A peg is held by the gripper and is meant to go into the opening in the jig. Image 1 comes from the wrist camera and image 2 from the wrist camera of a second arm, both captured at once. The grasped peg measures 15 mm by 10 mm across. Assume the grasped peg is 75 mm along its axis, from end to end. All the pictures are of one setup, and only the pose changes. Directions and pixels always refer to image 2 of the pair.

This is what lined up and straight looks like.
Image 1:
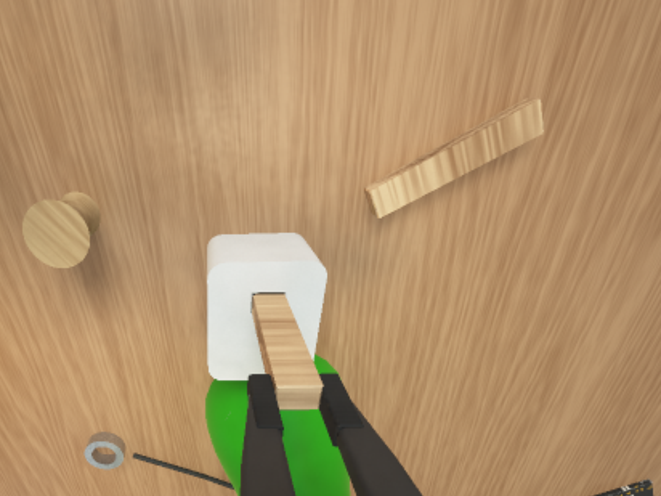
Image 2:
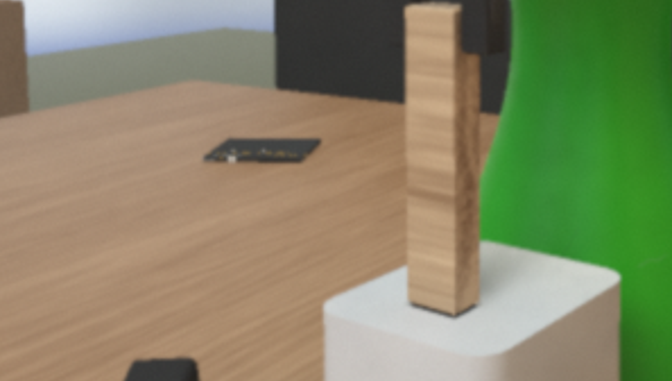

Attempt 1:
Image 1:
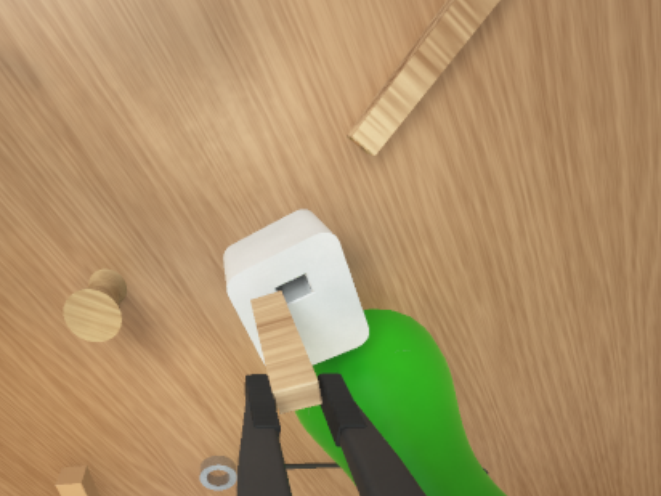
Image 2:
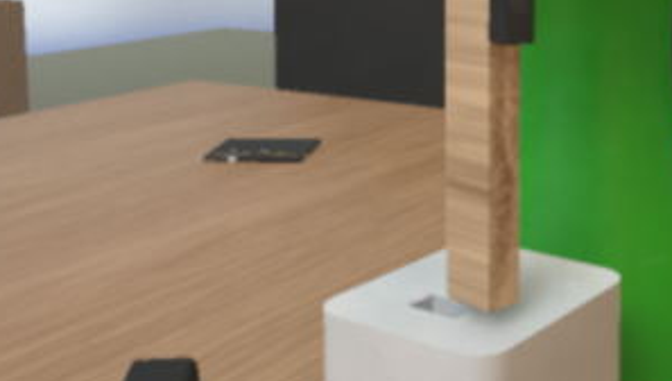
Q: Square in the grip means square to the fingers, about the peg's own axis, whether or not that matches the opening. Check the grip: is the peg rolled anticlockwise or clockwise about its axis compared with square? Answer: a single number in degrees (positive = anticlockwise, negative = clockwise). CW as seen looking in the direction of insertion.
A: 17
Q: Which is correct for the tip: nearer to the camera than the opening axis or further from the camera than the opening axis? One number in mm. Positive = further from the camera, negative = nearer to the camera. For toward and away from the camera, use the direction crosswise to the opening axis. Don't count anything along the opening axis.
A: -9.8
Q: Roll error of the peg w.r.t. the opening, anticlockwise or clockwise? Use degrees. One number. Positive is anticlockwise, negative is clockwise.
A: -10
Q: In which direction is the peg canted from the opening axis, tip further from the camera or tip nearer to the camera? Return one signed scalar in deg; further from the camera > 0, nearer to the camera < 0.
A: 0
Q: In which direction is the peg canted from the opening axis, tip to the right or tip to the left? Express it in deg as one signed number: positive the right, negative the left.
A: 0

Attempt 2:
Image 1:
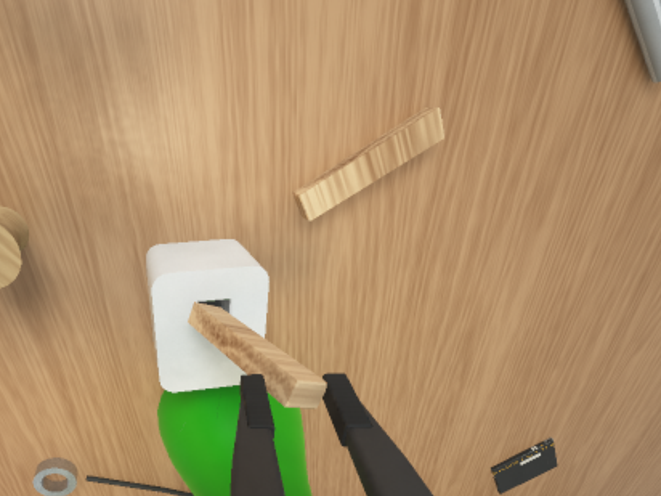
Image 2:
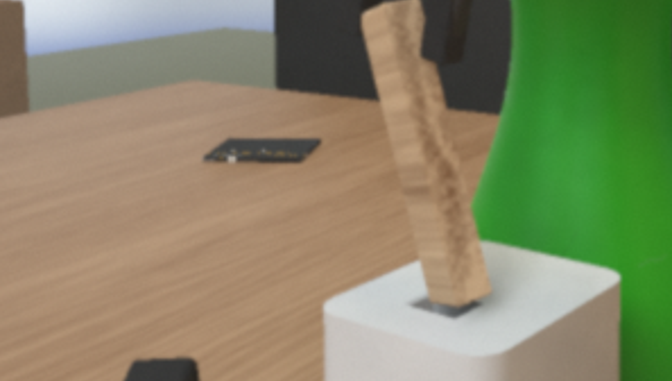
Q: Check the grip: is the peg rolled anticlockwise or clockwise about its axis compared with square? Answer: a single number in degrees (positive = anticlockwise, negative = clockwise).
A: -22
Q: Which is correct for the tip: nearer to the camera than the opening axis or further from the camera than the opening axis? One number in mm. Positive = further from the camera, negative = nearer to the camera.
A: -3.7
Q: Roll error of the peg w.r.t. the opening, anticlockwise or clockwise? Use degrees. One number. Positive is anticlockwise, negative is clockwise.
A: -23
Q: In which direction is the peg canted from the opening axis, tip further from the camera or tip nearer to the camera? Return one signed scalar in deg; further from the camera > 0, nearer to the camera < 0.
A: -10
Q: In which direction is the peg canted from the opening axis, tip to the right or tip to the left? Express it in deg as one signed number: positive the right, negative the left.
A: 14

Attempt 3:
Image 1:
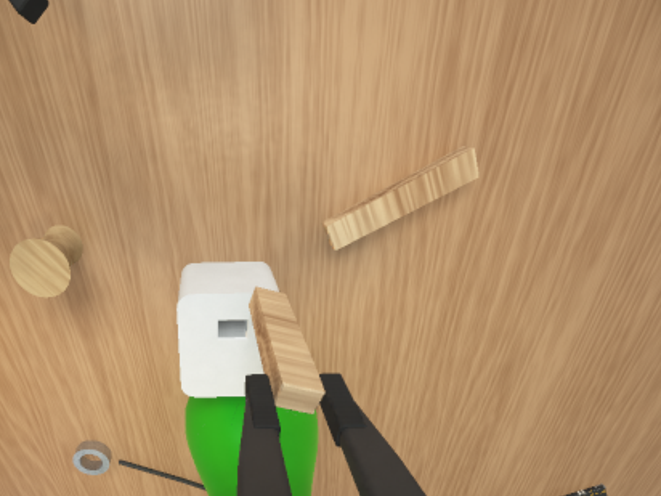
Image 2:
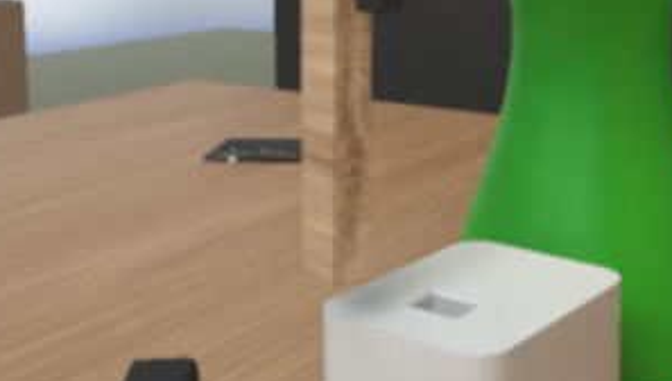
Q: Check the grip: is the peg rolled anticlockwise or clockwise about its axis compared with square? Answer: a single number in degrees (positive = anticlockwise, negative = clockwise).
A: -16
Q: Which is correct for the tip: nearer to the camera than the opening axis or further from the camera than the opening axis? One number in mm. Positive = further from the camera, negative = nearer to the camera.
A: -6.2
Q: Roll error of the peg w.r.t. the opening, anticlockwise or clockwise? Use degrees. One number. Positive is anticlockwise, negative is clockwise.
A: -16
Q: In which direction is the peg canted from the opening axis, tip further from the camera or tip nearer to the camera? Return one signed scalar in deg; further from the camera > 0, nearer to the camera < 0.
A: -2
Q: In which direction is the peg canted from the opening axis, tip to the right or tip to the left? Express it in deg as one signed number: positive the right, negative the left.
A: -1
